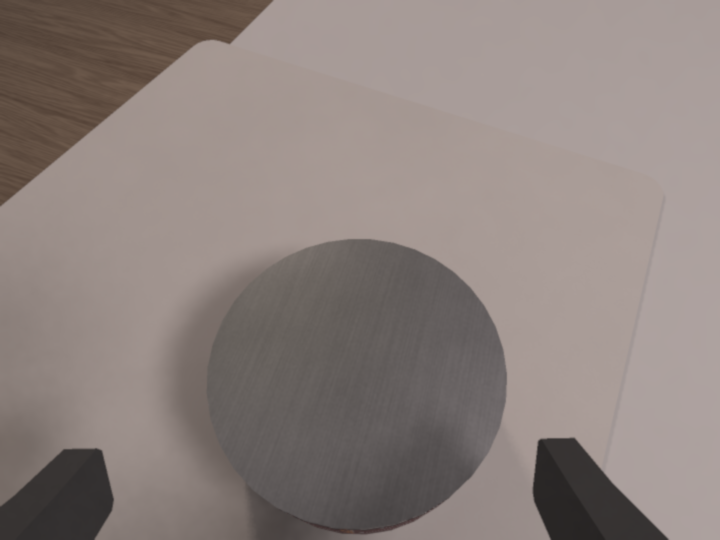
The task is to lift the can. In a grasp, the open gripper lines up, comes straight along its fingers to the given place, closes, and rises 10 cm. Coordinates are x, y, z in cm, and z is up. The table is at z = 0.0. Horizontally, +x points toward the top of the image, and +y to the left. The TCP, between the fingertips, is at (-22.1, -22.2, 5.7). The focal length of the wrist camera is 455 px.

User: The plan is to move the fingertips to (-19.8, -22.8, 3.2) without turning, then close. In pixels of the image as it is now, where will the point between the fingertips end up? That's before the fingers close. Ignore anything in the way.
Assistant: (356, 395)

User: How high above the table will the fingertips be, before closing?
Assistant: 3.2 cm

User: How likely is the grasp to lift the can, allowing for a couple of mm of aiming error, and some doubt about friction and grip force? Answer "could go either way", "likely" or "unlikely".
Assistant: likely

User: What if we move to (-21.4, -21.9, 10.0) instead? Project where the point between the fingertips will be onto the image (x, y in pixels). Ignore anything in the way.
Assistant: (273, 364)

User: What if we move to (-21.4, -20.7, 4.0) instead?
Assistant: (268, 453)

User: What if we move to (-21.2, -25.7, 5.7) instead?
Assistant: (485, 427)

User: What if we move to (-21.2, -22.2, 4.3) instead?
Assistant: (327, 440)

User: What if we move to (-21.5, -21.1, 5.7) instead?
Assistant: (272, 444)

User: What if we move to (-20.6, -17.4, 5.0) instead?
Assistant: (129, 408)
